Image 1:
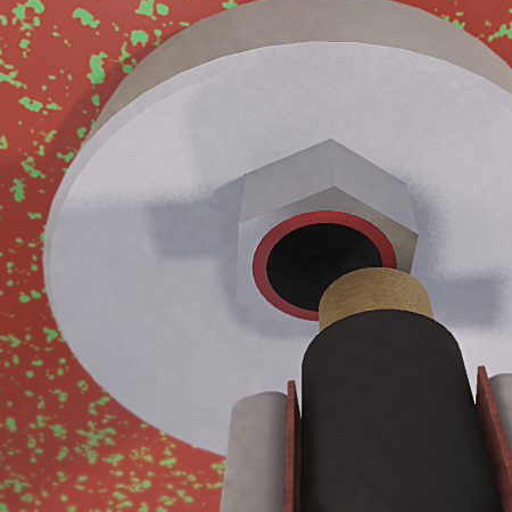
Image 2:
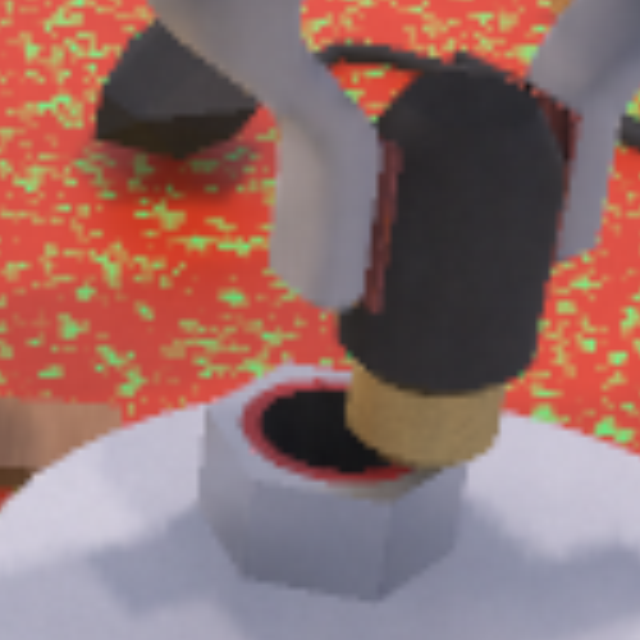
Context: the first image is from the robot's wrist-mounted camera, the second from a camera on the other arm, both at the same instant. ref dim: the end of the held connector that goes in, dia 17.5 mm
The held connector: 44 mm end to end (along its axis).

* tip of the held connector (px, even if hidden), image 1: [372, 298]
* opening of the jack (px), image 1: [324, 269]
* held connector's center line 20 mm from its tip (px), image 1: [386, 403]
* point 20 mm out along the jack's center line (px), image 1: [328, 371]
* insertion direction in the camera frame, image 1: [-0.02, -0.53, 0.85]
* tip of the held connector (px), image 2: [418, 440]
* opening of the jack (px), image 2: [336, 429]
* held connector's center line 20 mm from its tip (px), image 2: [441, 292]
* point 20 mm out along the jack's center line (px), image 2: [355, 282]
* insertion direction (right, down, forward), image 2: [-0.02, 0.87, 0.49]
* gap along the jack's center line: 0.6 mm
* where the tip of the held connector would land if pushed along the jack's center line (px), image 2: [418, 444]
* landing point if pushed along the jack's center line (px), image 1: [372, 295]

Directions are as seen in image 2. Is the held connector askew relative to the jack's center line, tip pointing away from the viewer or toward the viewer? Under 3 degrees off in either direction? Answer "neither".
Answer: neither

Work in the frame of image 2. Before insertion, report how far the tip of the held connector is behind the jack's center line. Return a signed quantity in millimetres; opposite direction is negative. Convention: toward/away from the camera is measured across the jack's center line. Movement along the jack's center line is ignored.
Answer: -0.6

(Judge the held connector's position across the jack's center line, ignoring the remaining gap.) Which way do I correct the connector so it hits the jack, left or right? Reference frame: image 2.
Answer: left

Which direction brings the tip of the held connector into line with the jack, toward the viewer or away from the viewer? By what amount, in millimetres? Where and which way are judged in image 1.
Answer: 6.3 mm toward

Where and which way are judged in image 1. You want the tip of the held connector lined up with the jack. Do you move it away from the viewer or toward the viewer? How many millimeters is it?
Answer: 6.3 mm toward
